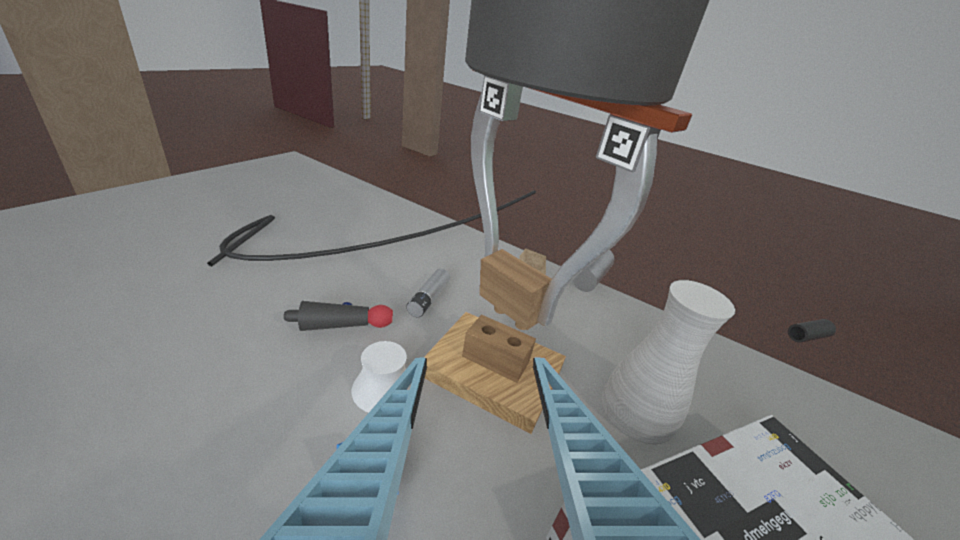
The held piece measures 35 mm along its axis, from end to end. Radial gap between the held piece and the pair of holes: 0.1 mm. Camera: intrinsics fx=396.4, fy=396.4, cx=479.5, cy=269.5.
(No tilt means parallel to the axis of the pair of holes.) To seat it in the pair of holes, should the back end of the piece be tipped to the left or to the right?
right

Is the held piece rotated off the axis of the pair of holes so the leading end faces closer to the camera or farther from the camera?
farther

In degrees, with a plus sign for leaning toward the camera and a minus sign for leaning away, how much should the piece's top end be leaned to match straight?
-4°

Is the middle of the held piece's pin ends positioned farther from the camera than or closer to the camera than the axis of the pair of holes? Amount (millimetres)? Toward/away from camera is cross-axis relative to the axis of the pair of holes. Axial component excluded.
closer, 1.9 mm

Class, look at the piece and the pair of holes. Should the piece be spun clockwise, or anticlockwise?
anticlockwise

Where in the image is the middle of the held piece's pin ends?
[511, 317]

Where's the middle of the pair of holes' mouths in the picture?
[501, 335]

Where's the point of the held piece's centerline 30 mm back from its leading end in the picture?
[515, 276]

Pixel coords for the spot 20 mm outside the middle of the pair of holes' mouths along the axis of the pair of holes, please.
[507, 309]

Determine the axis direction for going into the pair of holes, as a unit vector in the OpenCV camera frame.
[-0.14, 0.83, 0.55]

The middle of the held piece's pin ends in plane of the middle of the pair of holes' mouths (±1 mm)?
no

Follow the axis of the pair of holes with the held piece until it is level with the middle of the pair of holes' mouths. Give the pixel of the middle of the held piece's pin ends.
[506, 338]

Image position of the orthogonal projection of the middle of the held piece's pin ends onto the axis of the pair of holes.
[506, 314]
